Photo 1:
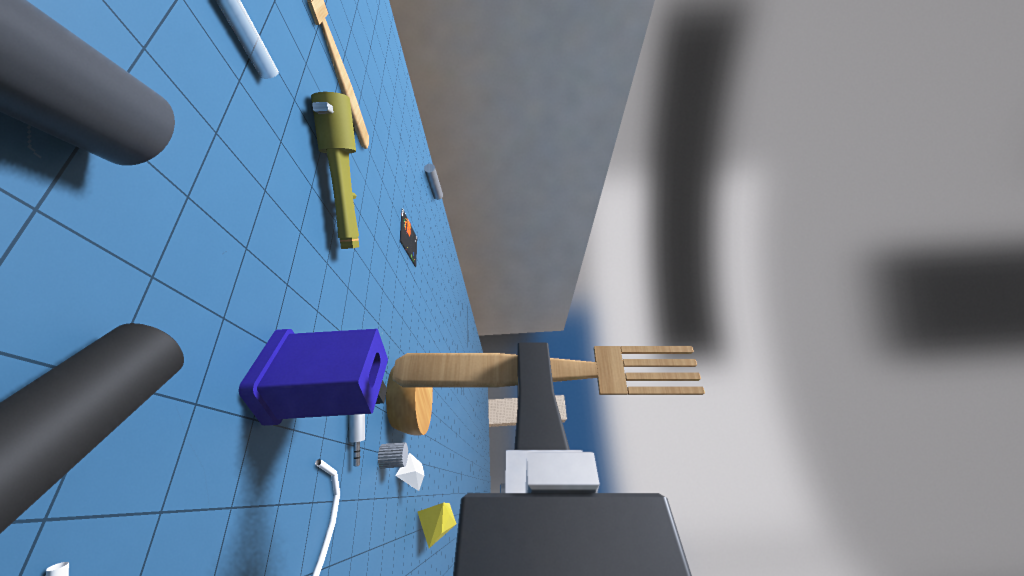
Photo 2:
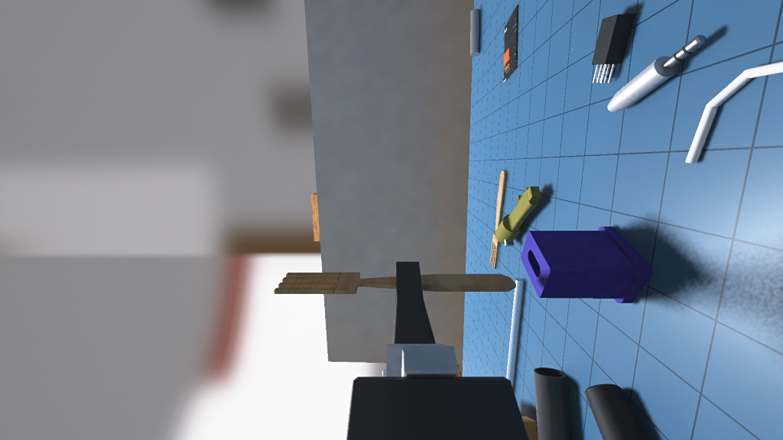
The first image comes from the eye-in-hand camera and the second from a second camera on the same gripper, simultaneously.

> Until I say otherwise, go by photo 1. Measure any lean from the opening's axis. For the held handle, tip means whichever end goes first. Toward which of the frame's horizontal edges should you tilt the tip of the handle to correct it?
Toward the bottom edge
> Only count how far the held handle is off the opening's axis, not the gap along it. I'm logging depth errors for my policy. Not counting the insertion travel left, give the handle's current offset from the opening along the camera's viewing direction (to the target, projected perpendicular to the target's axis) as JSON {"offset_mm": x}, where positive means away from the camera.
{"offset_mm": -9}
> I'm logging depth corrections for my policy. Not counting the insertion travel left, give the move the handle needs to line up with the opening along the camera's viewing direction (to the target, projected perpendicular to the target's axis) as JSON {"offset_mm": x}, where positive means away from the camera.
{"offset_mm": 9}
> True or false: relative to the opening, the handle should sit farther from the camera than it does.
True
